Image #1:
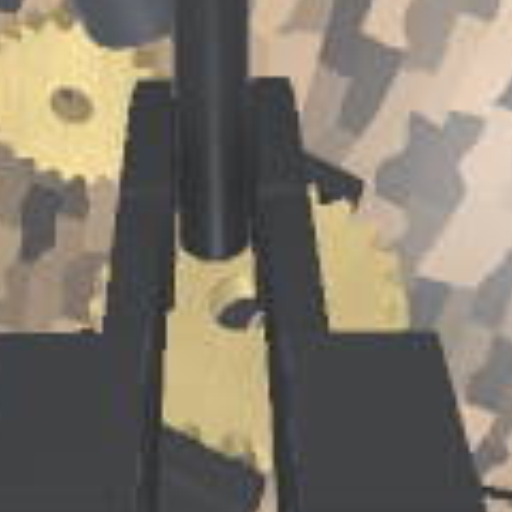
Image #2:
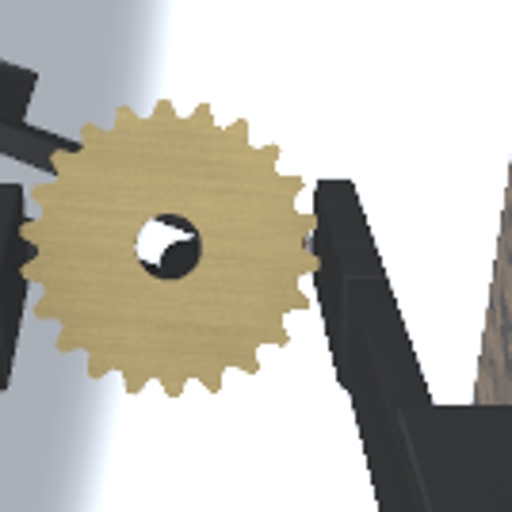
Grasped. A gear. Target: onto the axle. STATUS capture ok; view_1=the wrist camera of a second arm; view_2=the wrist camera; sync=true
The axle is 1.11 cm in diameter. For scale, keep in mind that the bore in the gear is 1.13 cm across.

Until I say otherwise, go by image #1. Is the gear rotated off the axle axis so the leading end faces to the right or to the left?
left
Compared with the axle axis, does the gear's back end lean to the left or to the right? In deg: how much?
8° right
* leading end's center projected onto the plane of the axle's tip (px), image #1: (243, 253)
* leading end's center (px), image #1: (243, 300)
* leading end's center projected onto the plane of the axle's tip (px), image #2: (184, 244)
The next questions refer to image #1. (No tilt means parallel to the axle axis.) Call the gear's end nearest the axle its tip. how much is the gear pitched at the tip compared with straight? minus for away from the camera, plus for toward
+16°
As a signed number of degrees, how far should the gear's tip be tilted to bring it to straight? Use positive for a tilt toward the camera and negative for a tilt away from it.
-16°
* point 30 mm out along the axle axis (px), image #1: (218, 397)
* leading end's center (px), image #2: (168, 247)
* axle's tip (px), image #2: (183, 269)
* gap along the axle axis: 9.0 mm
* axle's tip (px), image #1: (215, 247)
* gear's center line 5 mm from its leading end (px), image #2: (168, 247)
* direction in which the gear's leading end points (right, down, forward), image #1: [-0.18, -0.73, -0.65]
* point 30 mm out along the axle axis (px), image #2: (127, 282)
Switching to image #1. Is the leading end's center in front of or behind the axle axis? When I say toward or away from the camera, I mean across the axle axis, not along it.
in front
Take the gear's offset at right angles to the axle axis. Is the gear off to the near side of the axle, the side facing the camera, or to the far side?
near
